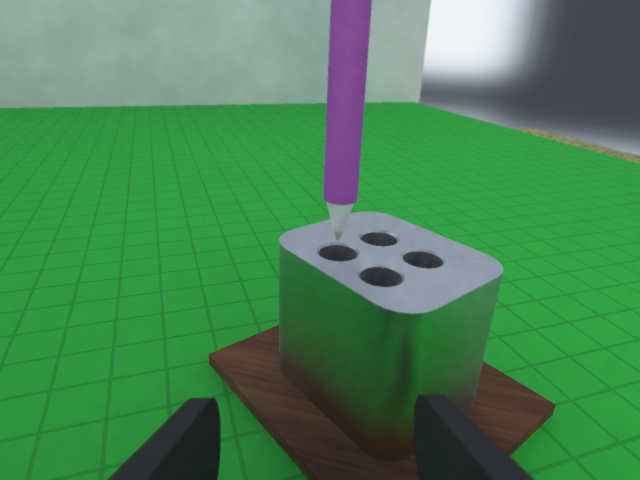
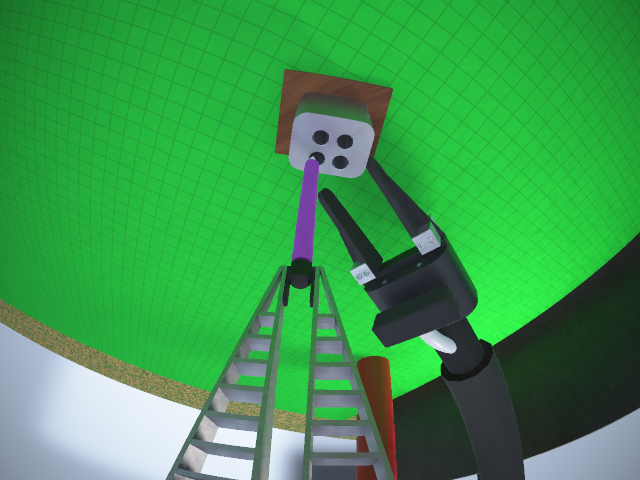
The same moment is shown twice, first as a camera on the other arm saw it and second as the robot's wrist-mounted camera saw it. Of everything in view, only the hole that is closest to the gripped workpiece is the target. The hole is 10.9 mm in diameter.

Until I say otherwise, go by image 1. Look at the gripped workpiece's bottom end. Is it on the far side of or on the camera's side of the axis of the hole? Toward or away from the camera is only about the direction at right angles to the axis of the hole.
Far side

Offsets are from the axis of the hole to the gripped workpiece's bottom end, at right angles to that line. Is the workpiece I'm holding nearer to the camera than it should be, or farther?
It's farther than it should be.
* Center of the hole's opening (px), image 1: (338, 251)
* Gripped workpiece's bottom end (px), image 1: (337, 239)
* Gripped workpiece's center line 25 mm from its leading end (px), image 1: (342, 153)
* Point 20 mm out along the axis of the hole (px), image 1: (342, 183)
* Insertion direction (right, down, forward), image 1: [-0.03, 0.92, 0.40]
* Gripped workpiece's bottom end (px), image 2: (313, 156)
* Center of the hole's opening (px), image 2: (317, 159)
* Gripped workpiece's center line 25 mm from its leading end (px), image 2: (310, 175)
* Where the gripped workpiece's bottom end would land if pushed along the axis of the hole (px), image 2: (313, 155)
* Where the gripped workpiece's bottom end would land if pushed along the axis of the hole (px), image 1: (337, 245)
